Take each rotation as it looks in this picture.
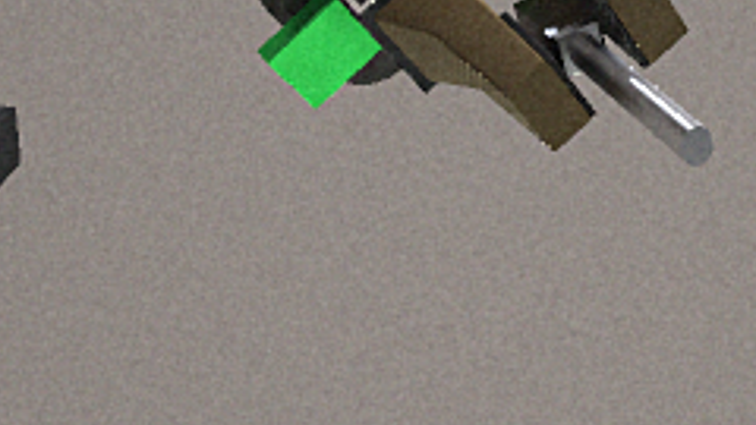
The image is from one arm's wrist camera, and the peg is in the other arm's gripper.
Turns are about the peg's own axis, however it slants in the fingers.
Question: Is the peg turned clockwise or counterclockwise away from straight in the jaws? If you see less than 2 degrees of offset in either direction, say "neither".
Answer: Clockwise
